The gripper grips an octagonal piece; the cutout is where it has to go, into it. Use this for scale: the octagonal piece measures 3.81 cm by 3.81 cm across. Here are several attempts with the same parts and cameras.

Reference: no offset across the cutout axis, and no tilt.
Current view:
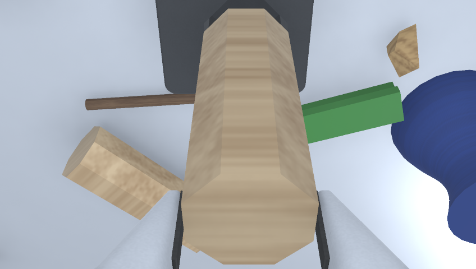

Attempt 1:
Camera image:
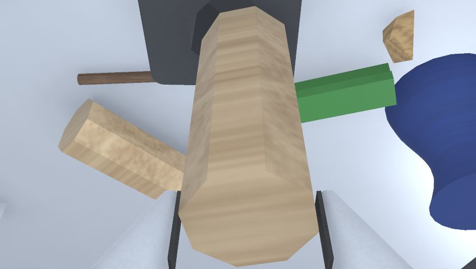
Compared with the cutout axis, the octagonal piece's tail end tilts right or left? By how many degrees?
Right, 1°

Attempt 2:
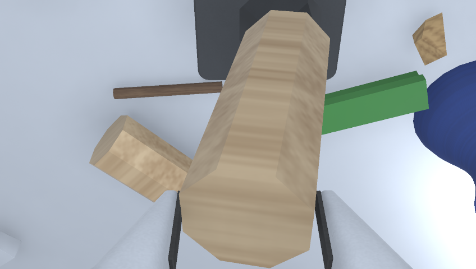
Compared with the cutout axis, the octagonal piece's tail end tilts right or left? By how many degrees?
Left, 10°

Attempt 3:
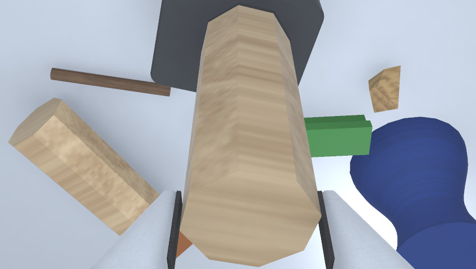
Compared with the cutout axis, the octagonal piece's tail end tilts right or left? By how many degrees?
0°

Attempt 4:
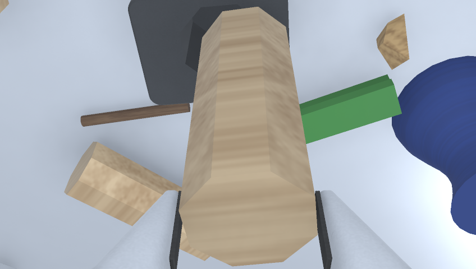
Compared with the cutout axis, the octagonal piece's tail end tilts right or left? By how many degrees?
0°

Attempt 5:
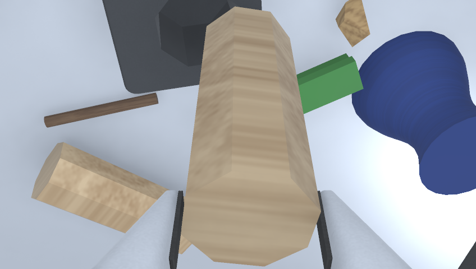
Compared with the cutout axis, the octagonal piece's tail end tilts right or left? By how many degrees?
Left, 9°

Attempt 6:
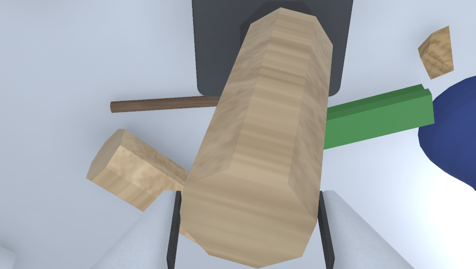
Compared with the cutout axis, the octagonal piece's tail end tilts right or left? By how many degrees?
Left, 11°

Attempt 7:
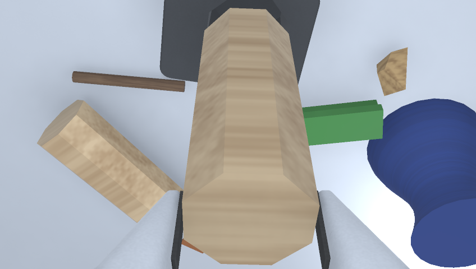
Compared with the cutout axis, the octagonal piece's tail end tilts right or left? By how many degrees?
Right, 2°
